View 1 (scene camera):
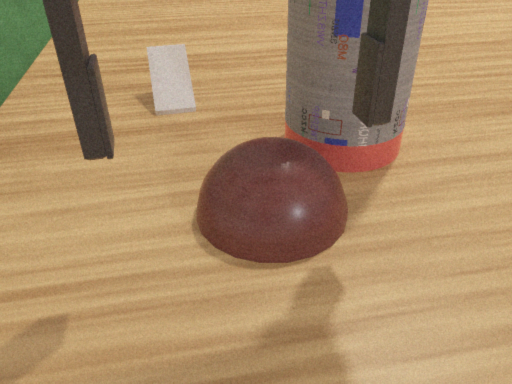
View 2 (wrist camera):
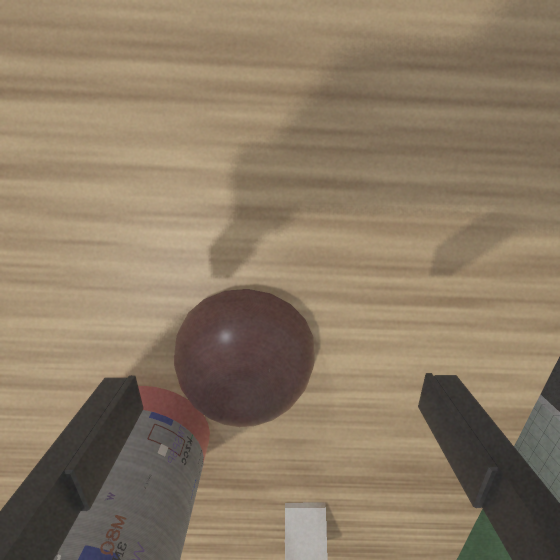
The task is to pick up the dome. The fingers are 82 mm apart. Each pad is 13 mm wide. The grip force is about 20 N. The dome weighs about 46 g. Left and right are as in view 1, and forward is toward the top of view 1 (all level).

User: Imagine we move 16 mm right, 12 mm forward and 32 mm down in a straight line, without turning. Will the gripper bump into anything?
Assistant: No
